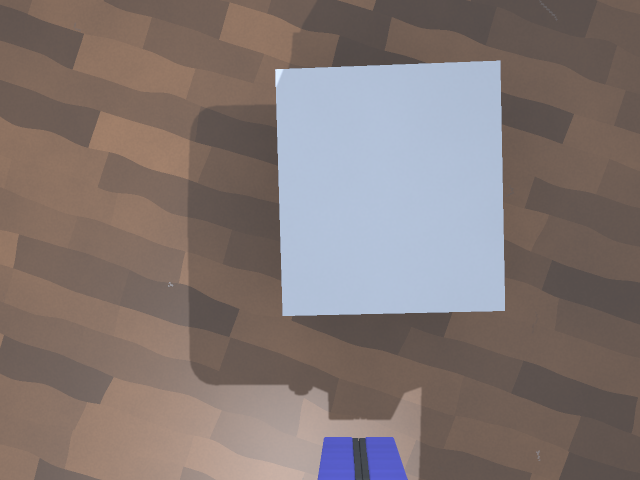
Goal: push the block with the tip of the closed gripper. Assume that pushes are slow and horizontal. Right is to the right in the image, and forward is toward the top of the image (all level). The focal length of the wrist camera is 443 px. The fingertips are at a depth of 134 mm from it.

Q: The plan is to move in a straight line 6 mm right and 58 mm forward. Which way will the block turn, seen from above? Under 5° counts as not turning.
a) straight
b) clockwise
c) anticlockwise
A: a

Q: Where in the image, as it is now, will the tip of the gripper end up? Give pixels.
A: (379, 262)

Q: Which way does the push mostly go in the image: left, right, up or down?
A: up

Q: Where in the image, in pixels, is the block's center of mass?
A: (383, 194)
